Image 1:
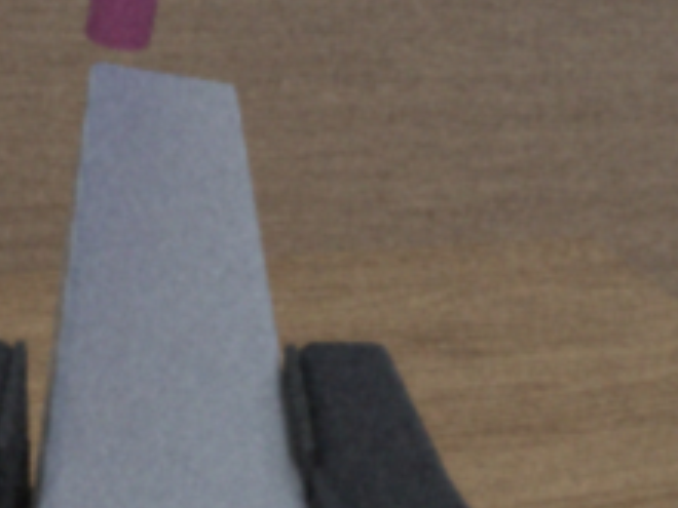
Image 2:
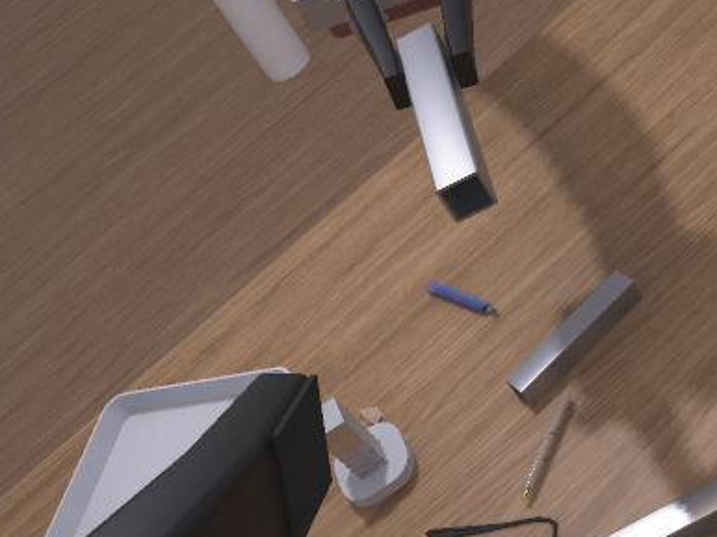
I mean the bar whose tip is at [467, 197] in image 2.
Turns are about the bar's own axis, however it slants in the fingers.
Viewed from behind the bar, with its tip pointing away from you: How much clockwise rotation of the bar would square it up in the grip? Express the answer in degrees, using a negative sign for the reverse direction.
-10
